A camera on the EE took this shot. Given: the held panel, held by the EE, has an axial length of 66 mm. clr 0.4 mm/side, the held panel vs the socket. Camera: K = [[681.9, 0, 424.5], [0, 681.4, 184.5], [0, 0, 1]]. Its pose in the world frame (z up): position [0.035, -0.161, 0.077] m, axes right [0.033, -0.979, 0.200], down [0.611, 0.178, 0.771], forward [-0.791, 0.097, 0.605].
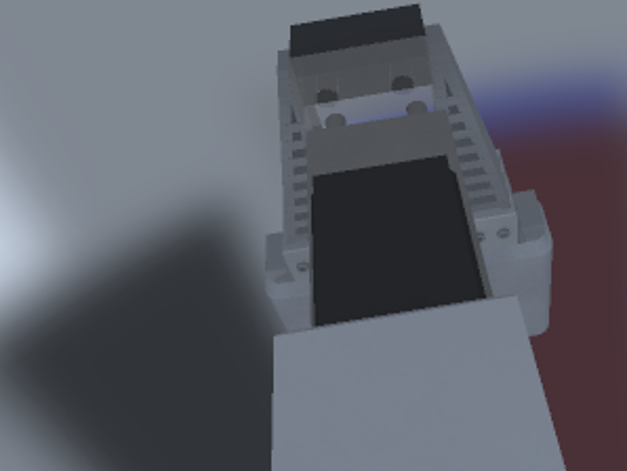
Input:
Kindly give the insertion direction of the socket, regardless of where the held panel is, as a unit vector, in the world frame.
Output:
[-0.99, 0.05, -0.13]
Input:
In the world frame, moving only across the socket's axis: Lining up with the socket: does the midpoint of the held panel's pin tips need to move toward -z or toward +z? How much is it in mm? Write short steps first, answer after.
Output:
Move to the right ≈ -2.2 mm, along [-0.08, -0.98, 0.17]
Move away from the viewer ≈ 2.5 mm, along [-0.12, 0.18, 0.98]
z: -2.2 × 0.17 + 2.5 × 0.98 = 2.1 mm
=> +z, 2.1 mm
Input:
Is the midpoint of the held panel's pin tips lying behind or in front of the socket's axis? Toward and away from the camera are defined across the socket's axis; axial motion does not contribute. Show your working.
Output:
Leading end at (376, 113), socket at (364, 92)
Gap along the axis ≈ 11.4 mm
Pushed straight in, it lands at (373, 83)
Its miss has a component of 8.3 px toward the viewer
Scale that way ≈ 3.36 px/mm
Offset = 8.3 / 3.36 = 2.5 mm
=> in front
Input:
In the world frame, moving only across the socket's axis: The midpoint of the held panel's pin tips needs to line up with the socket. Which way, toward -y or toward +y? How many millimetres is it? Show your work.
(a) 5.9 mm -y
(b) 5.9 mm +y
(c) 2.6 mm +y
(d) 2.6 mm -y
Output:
Move to the right ≈ -2.2 mm, along [-0.08, -0.98, 0.17]
Move away from the viewer ≈ 2.5 mm, along [-0.12, 0.18, 0.98]
y: -2.2 × -0.98 + 2.5 × 0.18 = 2.6 mm
=> c
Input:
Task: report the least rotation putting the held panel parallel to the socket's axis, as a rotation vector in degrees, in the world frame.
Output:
[0, 1, 1]
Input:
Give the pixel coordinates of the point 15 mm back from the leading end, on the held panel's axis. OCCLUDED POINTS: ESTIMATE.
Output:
(382, 158)
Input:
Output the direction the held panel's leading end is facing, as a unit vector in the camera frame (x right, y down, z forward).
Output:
[-0.14, -0.71, 0.69]
